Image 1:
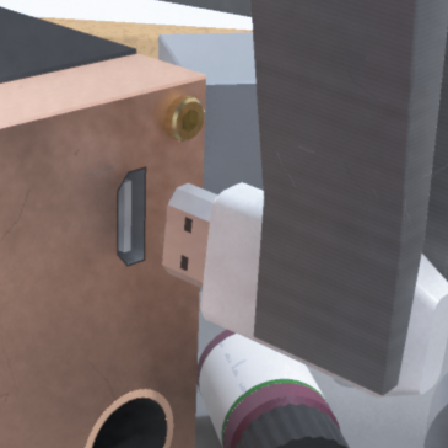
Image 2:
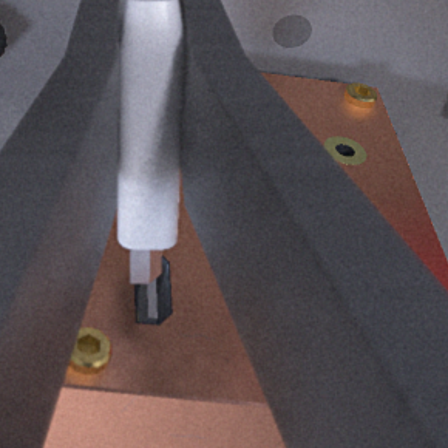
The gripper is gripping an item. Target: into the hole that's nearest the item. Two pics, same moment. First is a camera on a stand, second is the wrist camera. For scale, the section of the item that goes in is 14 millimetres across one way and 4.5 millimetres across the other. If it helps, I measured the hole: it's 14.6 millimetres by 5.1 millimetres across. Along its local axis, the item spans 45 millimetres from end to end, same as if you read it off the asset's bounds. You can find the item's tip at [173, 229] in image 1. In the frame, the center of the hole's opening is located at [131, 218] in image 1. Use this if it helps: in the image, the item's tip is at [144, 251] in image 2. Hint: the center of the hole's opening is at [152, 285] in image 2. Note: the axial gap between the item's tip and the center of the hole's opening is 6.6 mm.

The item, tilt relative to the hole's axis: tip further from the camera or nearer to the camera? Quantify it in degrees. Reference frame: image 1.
Nearer, 10°
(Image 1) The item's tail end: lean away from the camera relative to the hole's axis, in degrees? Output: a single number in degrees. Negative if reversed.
10
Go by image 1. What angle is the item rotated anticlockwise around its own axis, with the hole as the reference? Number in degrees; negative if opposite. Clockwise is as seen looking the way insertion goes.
0
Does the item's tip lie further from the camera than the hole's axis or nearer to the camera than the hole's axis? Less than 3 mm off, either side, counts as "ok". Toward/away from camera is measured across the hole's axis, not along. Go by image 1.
ok
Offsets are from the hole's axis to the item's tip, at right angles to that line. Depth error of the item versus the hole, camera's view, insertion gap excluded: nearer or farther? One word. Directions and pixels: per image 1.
farther
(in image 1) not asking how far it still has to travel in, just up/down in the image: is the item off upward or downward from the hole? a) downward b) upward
b
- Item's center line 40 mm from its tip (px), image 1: [405, 329]
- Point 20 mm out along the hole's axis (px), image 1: [225, 258]
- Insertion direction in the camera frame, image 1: [-0.70, -0.31, 0.65]
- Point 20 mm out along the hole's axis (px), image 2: [177, 190]
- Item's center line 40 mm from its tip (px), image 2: [149, 11]
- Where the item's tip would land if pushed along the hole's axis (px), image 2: [137, 281]
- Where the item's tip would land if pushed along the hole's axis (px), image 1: [143, 217]
